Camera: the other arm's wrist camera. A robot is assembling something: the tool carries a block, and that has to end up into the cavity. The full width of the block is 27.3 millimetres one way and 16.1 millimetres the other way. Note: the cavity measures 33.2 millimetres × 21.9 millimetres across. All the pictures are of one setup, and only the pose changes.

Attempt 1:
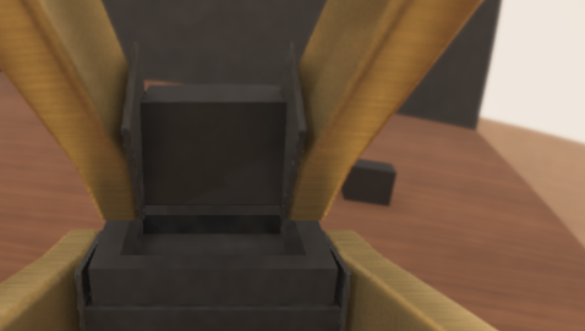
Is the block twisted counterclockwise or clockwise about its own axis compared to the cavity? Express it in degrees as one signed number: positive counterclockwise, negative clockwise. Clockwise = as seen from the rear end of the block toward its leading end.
0
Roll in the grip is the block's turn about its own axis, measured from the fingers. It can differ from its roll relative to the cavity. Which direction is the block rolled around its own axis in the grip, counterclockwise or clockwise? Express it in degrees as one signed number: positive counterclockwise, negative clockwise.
0
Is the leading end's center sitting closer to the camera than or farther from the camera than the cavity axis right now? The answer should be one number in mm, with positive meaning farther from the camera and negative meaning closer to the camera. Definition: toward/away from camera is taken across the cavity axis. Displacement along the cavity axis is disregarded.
0
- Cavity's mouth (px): [212, 227]
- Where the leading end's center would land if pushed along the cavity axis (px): [212, 227]

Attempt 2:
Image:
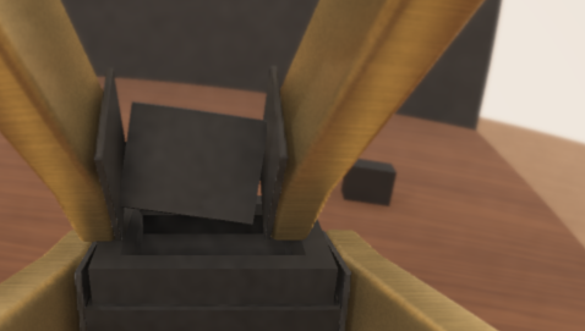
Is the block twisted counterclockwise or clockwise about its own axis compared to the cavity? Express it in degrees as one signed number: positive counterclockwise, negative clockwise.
+1
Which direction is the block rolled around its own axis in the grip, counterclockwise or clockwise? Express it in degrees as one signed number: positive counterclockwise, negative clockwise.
+1
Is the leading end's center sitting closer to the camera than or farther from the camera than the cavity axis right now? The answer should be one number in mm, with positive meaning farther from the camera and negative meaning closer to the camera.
0
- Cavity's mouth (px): [212, 227]
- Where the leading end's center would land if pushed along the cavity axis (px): [186, 227]

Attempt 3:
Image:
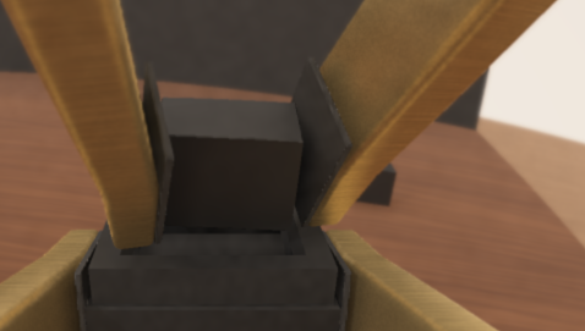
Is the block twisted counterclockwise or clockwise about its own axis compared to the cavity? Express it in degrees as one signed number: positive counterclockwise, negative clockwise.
-2
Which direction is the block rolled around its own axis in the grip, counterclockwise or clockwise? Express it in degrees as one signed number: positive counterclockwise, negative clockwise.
-17
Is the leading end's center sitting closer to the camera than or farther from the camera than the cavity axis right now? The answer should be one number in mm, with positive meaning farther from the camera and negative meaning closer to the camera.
0
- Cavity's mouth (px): [212, 227]
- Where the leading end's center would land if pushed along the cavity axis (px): [224, 227]

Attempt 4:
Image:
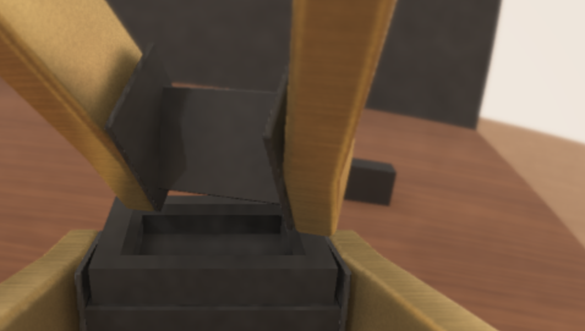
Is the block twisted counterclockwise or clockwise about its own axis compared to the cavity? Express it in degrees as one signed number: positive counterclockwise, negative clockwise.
-23
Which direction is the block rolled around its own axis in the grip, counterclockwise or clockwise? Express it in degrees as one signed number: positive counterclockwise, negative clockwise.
+1
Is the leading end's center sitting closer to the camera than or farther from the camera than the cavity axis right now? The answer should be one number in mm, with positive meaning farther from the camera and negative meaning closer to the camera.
-1
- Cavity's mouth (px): [212, 227]
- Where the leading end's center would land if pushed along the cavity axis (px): [232, 228]

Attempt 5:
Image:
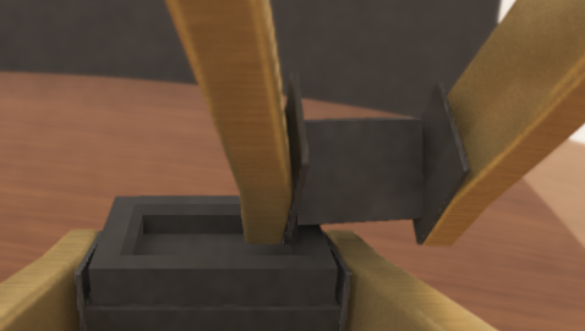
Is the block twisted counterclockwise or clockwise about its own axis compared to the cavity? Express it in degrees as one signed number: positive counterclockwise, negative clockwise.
0
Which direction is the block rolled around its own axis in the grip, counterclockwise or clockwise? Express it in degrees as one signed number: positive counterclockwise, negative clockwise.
-1
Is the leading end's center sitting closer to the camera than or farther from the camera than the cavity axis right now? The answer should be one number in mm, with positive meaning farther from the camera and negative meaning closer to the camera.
+5
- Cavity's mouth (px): [212, 227]
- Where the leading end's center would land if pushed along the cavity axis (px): [351, 227]
